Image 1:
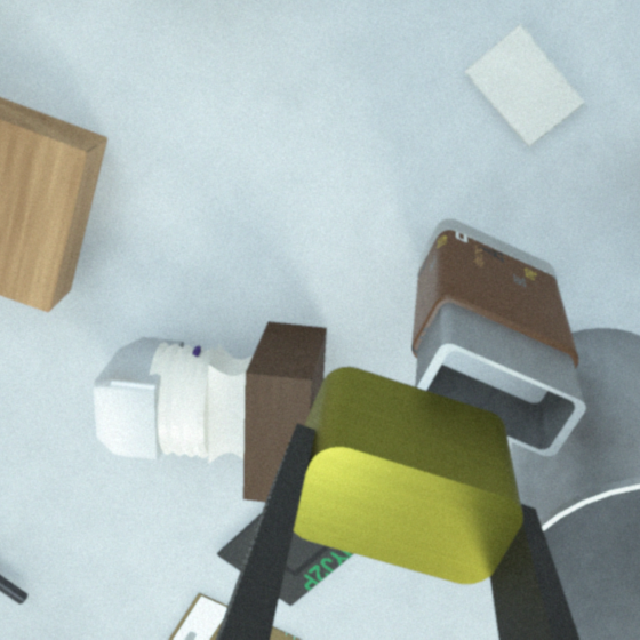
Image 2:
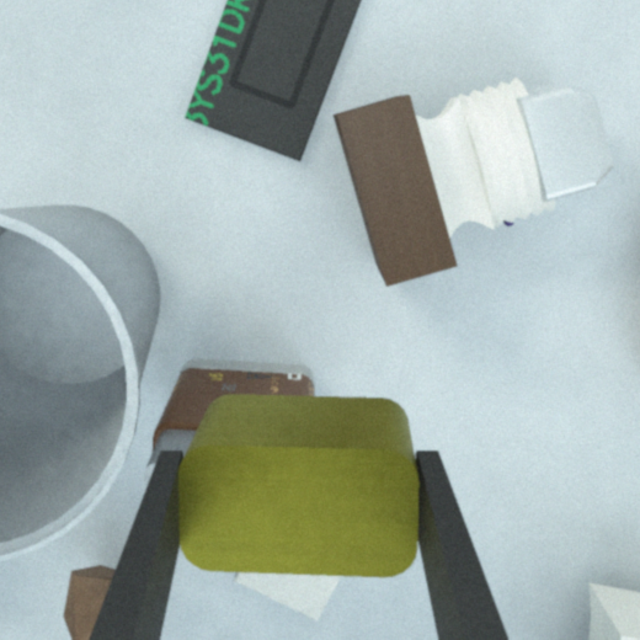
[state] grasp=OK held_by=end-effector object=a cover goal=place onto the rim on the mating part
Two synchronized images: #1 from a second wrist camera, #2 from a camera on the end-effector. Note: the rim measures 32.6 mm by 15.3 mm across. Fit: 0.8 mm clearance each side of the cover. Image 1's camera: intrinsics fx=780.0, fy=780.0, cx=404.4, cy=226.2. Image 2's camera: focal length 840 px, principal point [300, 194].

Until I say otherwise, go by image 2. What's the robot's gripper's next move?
Tilt the cover's rear end 4° right, pivoting on its leading end. Turn it 3° clockwise, as seen from its rear end. Shift the cover 14 mm left and 14 mm farther from the camera. Then push it straight on.
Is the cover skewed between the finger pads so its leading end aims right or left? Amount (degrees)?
4° right
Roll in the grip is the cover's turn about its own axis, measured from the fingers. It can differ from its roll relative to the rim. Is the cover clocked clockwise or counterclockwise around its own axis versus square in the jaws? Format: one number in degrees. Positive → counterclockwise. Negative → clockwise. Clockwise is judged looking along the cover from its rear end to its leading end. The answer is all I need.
0
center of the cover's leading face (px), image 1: [404, 430]
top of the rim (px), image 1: [499, 401]
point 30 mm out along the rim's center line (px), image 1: [510, 507]
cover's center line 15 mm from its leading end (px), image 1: [405, 482]
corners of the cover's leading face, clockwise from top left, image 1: [332, 358], [514, 418], [471, 496], [296, 442]
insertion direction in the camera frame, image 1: [0.05, -0.38, 0.93]
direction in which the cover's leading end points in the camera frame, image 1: [-0.01, -0.40, 0.92]
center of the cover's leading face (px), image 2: [306, 450]
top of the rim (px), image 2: [226, 505]
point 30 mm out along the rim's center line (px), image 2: [209, 593]
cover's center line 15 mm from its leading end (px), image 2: [301, 485]
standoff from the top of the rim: 3 mm
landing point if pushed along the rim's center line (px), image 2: [306, 444]
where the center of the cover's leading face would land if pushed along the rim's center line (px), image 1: [405, 422]
